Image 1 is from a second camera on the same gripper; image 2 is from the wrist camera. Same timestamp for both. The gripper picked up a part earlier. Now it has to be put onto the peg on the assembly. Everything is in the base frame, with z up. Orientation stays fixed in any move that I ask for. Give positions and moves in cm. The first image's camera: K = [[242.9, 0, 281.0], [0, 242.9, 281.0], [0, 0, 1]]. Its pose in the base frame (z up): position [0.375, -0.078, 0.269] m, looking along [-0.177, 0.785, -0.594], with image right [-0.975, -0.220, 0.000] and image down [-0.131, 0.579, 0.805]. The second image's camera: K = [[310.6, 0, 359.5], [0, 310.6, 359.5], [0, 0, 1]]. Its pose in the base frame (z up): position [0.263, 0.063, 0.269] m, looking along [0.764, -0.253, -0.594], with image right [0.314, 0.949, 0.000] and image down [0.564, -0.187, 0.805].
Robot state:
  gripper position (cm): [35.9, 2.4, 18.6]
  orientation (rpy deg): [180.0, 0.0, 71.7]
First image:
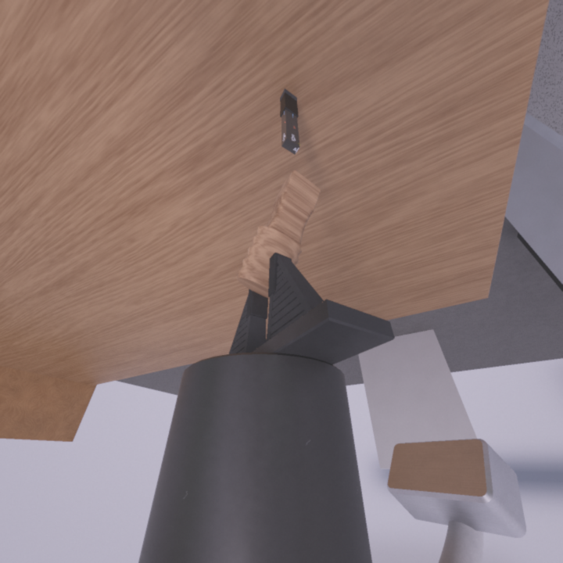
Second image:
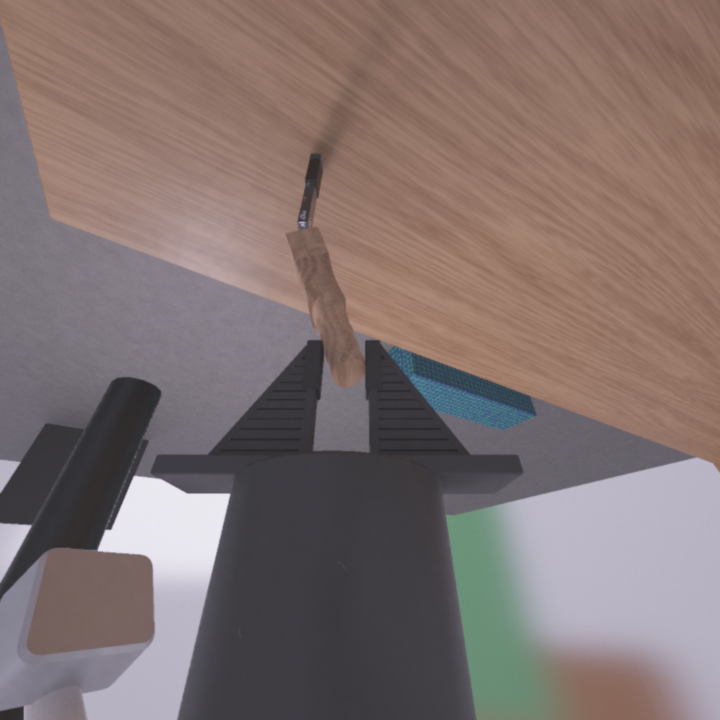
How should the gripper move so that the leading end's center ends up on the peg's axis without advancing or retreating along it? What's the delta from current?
[0.8, -0.9, 0.0]
